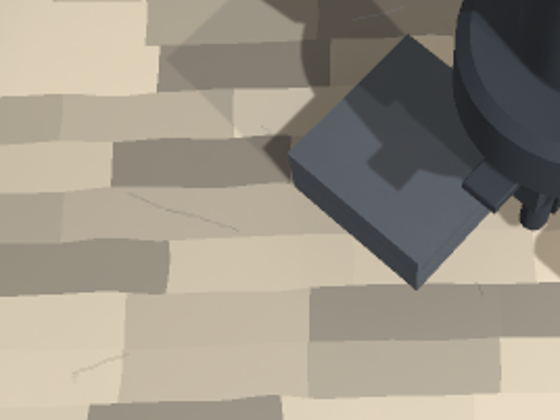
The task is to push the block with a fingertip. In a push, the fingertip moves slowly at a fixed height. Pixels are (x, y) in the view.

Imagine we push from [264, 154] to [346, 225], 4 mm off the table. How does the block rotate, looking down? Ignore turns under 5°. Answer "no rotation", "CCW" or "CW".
CCW
